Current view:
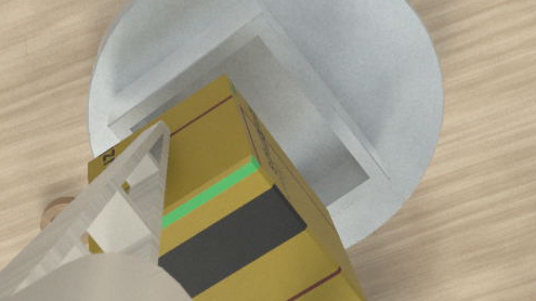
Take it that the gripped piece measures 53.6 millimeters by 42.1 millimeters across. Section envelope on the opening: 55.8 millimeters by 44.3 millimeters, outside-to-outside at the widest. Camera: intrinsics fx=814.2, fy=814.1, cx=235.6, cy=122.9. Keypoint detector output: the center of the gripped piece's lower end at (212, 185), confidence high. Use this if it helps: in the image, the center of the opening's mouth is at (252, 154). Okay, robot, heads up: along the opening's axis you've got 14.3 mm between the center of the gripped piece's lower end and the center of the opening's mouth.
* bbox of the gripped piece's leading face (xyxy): [92, 76, 322, 280]
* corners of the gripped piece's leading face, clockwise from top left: (92, 161), (223, 76), (322, 207), (204, 280)
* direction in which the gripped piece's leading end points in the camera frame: [-0.16, -0.50, 0.85]
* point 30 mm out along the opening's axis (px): (263, 208)
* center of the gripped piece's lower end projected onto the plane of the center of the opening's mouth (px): (210, 161)
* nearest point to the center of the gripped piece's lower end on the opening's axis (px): (257, 178)
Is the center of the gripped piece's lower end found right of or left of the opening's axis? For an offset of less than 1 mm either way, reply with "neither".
left
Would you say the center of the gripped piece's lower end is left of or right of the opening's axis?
left
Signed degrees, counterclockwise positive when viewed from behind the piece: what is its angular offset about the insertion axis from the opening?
-4
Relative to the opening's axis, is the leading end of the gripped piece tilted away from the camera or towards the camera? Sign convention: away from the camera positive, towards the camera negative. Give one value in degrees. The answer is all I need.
-6
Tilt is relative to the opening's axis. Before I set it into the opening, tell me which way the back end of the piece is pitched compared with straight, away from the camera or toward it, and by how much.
Away from the camera by 6°
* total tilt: 7°
